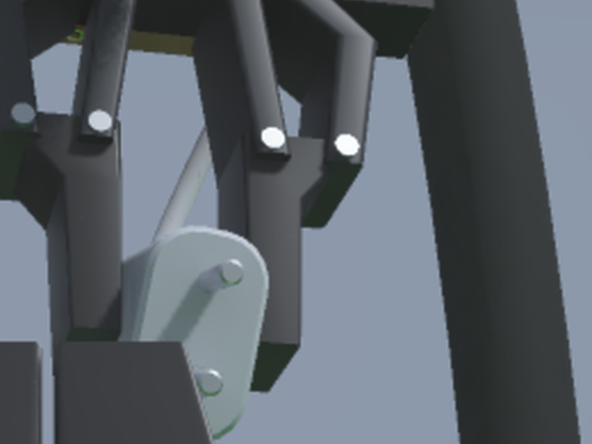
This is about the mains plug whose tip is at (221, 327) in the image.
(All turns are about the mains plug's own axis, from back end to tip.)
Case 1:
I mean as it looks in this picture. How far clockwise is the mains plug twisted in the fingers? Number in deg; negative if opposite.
7
